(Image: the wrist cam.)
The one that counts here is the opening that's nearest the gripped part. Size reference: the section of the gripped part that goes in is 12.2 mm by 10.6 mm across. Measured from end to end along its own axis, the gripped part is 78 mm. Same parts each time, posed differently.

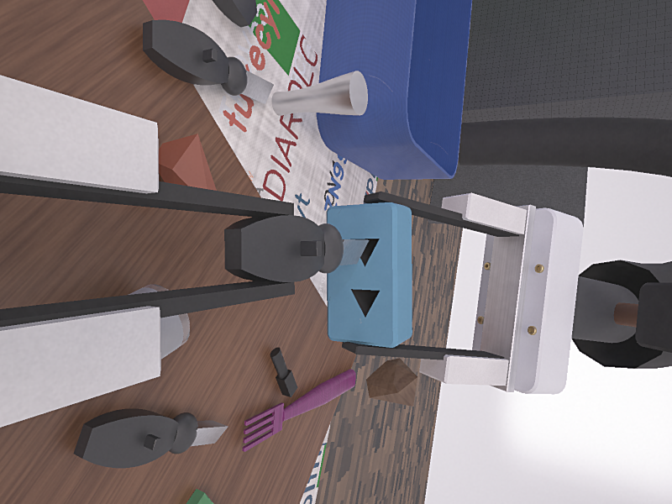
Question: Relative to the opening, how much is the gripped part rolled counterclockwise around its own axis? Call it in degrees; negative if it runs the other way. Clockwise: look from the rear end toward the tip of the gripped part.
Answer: 0
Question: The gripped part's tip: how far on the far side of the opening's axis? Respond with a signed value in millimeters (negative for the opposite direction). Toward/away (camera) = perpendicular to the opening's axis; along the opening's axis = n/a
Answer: 0.0
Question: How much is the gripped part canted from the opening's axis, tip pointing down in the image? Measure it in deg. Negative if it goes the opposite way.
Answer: 0
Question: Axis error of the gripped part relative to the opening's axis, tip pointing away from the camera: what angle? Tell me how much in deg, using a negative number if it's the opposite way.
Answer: 0
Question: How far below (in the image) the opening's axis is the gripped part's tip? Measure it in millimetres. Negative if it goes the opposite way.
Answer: 0.0
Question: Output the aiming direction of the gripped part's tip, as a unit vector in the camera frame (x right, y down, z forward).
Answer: [0.49, -0.01, 0.87]

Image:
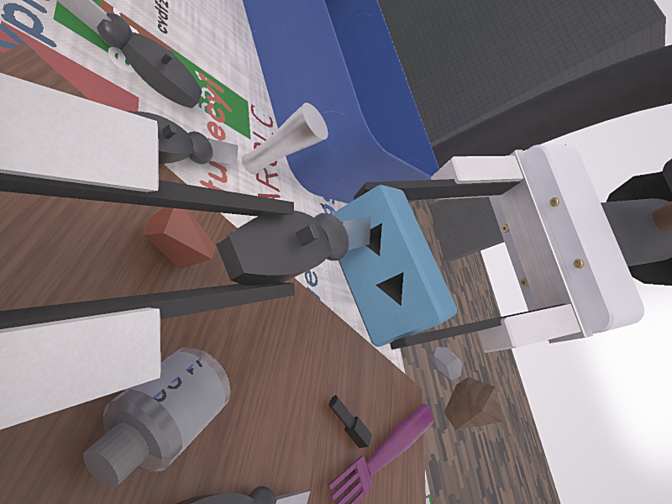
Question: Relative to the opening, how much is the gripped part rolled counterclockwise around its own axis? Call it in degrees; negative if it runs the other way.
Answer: -2
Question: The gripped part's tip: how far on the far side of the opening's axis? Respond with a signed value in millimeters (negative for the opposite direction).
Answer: 1.9
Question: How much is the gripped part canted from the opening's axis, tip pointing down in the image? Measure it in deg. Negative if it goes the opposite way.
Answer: -7
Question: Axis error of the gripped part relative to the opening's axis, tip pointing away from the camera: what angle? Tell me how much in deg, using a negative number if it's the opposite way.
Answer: -1
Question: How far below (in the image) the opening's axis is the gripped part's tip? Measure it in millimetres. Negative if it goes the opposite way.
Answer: -4.1
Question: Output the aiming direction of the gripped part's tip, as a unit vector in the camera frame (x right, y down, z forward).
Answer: [0.54, -0.15, 0.83]

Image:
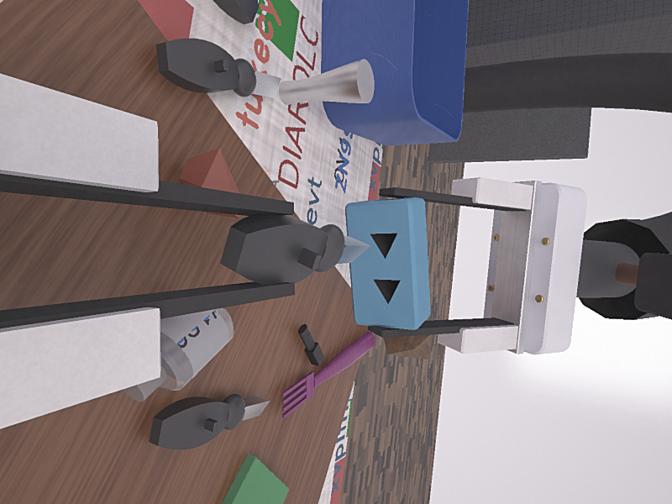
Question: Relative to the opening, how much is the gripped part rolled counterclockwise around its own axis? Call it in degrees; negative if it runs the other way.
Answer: -22
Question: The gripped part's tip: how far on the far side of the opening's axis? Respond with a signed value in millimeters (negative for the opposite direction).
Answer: 1.3
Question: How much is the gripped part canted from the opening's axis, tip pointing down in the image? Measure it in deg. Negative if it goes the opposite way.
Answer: 8
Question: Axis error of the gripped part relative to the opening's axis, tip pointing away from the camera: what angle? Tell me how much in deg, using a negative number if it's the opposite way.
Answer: 3
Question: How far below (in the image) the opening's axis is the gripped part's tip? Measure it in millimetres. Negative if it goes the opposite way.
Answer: -1.6
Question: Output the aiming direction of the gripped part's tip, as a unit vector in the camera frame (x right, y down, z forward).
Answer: [0.49, -0.01, 0.87]
